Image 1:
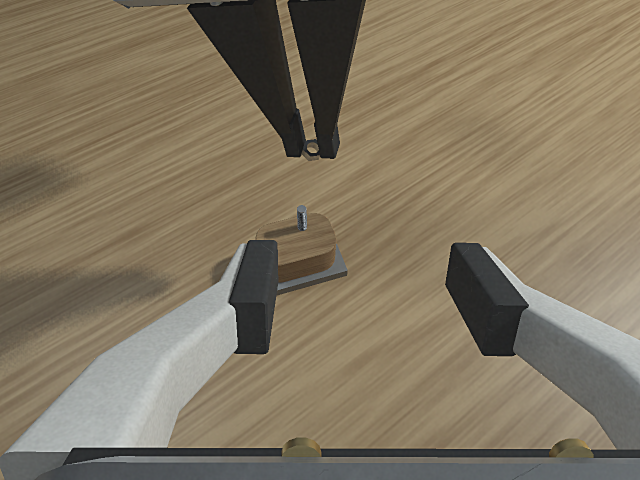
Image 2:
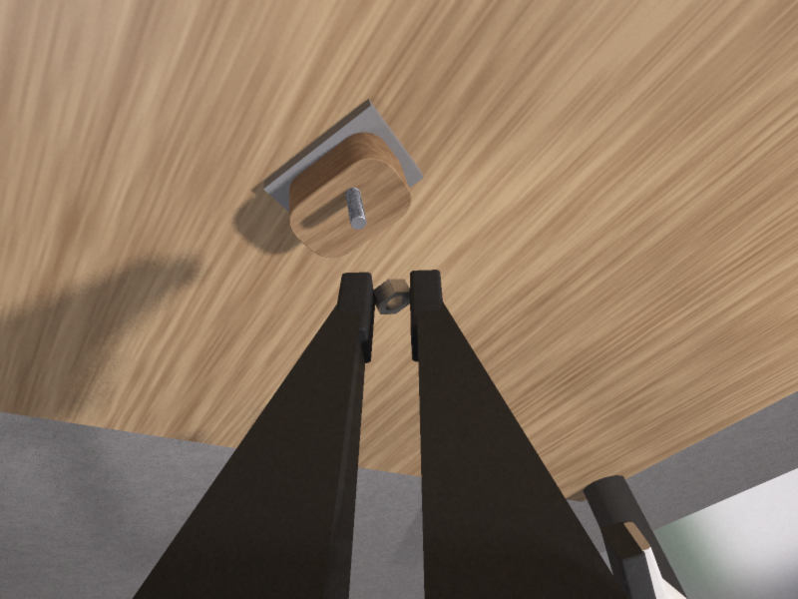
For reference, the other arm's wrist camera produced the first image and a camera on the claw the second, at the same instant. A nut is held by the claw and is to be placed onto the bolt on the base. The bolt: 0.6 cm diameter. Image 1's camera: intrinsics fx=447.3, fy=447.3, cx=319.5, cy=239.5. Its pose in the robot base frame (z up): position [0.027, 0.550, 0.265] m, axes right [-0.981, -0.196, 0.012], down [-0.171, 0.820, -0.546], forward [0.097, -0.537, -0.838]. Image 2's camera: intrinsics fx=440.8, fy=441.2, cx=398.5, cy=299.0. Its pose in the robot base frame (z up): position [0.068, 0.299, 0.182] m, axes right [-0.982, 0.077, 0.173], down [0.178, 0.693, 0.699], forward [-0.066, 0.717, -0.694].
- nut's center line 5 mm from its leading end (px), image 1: (312, 147)
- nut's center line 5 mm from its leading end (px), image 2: (395, 303)
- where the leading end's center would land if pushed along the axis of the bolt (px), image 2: (369, 206)
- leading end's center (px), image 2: (388, 289)
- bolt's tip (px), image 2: (358, 223)
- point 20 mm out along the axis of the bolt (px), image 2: (365, 258)
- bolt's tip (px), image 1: (301, 208)
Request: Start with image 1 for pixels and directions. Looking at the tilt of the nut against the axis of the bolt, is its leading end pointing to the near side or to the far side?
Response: far side
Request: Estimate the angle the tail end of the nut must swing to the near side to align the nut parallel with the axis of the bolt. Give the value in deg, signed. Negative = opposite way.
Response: -14
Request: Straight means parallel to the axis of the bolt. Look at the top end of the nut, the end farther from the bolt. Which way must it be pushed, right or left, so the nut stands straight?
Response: Left
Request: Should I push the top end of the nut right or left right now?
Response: Left
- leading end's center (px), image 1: (311, 152)
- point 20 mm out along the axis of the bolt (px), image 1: (300, 187)
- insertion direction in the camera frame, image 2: [-0.17, -0.70, 0.69]
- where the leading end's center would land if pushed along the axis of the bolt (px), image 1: (311, 202)
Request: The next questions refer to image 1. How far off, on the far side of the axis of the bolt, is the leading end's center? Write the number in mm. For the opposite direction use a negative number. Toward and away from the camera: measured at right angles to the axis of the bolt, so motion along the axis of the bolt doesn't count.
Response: 5
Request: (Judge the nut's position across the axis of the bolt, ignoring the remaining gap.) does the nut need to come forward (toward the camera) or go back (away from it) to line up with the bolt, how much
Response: forward, 5 mm
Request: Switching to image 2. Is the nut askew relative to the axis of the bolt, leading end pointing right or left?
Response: left
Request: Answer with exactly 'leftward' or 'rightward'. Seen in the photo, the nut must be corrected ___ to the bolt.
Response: leftward
